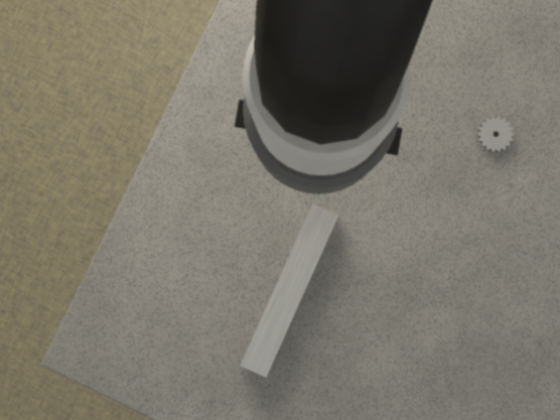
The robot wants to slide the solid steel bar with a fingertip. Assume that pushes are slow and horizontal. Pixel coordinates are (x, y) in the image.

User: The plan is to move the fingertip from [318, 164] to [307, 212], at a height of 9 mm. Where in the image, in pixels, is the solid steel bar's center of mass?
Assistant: [289, 289]

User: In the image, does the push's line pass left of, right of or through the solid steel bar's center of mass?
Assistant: Through it

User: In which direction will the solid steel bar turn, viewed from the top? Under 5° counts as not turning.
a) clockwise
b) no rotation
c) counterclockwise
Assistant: b
